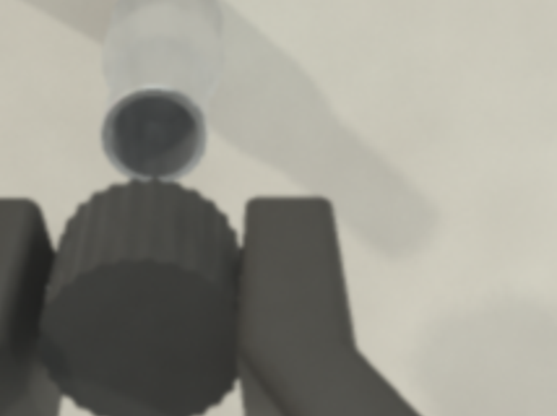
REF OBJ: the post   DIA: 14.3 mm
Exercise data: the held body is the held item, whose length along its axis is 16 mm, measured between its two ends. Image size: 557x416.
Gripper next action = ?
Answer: Shift the held item 1 mm left and 3 mm to the near side. Then slide it straight on.
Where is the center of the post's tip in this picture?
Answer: (154, 137)
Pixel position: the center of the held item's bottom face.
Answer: (149, 261)
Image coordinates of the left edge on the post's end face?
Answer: (99, 132)
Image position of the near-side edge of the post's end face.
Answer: (159, 86)
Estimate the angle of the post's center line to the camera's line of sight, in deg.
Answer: 25
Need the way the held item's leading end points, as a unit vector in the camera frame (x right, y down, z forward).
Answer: [-0.11, -0.51, 0.85]
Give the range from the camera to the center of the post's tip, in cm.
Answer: 12.6 cm
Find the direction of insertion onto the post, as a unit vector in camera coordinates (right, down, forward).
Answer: [-0.11, -0.51, 0.85]
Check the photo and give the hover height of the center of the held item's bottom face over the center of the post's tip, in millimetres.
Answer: 25
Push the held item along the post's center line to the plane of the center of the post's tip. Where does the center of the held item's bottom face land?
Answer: (158, 160)
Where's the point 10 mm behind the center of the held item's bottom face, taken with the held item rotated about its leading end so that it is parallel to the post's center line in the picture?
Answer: (145, 314)
